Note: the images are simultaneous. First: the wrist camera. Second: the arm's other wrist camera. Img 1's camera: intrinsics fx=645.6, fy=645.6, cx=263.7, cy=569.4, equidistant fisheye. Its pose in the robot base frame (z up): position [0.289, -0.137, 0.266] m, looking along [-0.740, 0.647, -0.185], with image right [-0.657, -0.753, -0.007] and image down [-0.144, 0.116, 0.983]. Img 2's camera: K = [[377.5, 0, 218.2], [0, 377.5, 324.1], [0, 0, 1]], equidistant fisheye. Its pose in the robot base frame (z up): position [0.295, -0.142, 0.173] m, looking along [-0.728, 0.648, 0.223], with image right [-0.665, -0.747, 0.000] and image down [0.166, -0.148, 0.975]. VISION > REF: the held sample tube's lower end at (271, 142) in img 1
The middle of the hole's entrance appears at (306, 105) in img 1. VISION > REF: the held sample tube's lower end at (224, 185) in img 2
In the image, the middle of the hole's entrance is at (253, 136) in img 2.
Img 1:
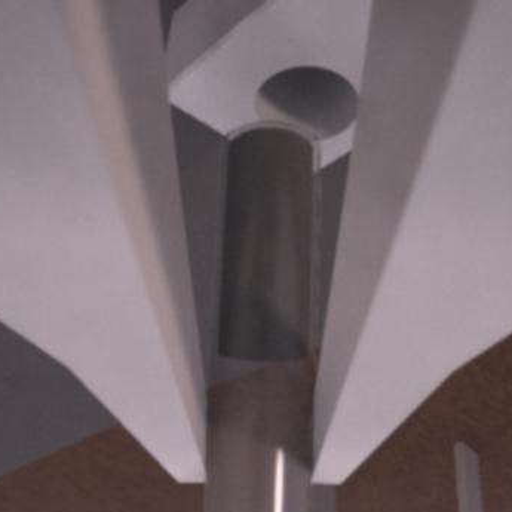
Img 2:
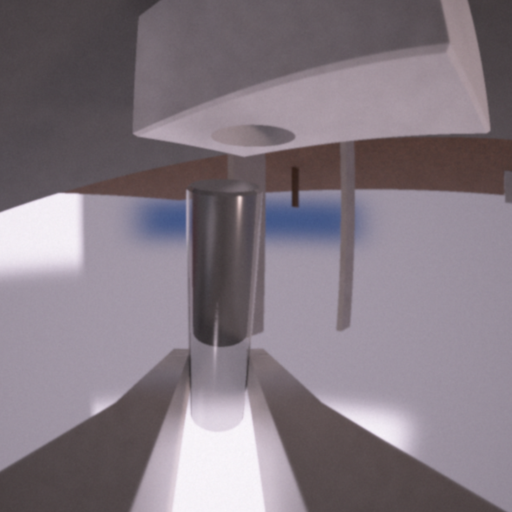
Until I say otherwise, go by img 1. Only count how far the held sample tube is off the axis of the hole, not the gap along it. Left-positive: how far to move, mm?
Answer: -7.8 mm
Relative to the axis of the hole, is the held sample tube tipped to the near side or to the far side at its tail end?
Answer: far side
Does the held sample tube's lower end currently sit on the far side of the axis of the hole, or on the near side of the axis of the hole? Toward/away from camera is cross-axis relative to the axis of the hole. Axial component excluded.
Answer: near side
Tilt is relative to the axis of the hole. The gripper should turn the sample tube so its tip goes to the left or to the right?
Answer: So the tip goes to the left.
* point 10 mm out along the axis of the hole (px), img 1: (308, 132)
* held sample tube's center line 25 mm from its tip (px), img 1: (267, 247)
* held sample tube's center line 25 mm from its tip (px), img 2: (222, 268)
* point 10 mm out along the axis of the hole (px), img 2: (253, 171)
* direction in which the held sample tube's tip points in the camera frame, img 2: [0.03, -0.85, -0.53]
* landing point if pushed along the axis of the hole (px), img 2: (224, 136)
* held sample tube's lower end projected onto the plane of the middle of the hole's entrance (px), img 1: (271, 103)
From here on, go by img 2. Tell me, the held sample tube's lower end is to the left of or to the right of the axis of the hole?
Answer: left
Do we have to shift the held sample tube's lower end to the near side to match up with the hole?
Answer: no
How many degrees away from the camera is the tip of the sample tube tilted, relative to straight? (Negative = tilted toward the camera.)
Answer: -19°
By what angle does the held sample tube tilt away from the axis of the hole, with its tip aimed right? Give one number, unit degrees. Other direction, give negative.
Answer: 2
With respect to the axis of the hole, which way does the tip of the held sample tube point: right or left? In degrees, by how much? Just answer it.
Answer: 2° right
